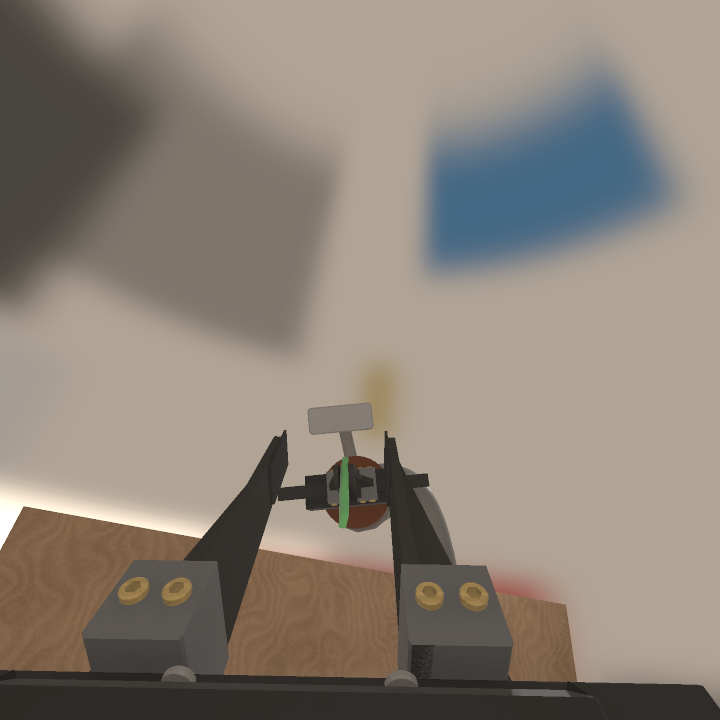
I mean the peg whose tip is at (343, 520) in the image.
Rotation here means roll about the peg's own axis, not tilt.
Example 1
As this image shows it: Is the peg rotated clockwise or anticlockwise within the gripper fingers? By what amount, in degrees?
18° clockwise
